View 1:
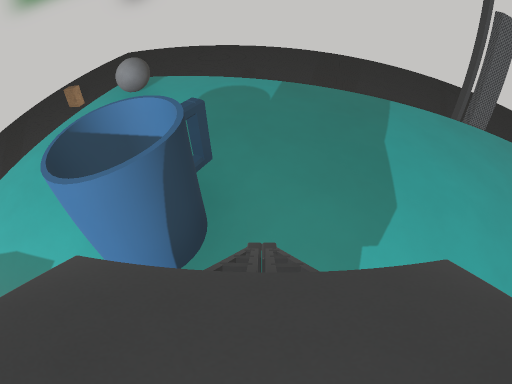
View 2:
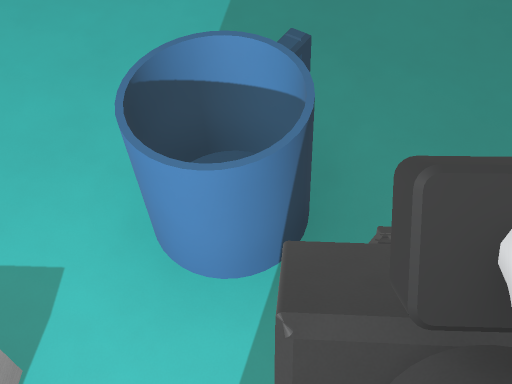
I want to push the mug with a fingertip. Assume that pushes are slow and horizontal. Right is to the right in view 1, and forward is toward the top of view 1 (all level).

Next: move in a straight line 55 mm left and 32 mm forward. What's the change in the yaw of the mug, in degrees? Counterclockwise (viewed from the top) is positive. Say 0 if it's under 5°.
0

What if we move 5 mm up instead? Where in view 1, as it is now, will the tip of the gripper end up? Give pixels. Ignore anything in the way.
[261, 253]

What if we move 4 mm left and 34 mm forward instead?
[254, 211]

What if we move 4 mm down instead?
[261, 262]
